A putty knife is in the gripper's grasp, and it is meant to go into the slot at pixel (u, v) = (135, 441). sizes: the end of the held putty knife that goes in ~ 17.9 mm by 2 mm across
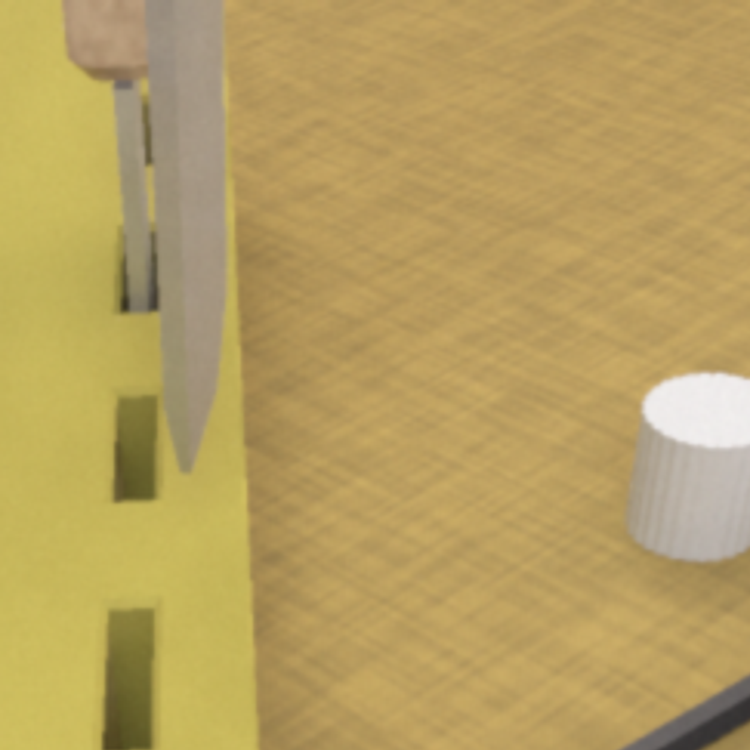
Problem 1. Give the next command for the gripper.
Swing the putty knife's rear end 5° away from the camera, pivoting on its tip. Twist it 11° counterclockwise, as seen from its rear end. Move the putty knife 6.0 mm left and 15.8 mm away from the camera. Then push it straight in.
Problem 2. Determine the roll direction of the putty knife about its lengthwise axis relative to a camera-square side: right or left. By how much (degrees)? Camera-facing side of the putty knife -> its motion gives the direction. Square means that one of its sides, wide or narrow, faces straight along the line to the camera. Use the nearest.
Left, 12°
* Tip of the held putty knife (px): (198, 430)
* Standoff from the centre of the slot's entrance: 9.7 mm
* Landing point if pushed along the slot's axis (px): (203, 527)
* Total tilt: 5°
